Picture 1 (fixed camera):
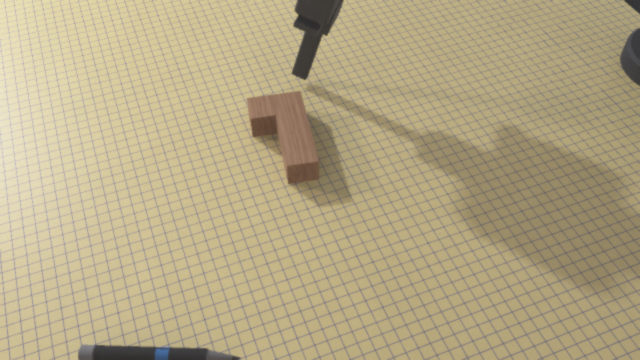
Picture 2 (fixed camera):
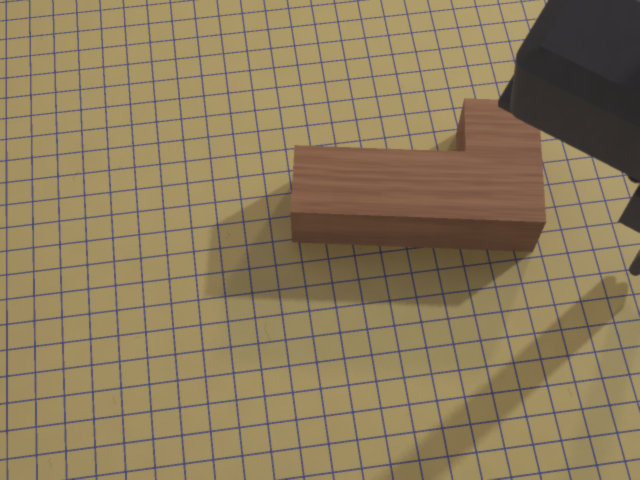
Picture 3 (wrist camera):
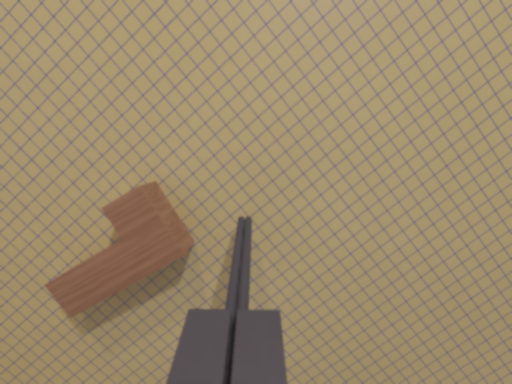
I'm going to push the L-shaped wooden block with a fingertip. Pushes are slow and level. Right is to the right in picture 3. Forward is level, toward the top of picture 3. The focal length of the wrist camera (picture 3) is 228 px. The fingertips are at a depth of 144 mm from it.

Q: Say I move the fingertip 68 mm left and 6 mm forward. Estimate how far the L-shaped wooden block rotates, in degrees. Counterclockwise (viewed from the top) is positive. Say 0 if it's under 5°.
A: 16
